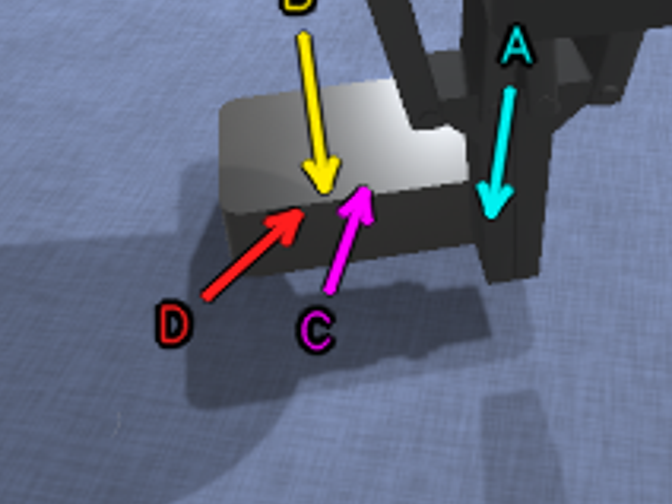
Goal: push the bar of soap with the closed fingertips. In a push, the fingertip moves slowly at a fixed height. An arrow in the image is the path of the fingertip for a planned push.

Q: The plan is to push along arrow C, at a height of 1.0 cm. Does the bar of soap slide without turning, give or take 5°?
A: Yes.
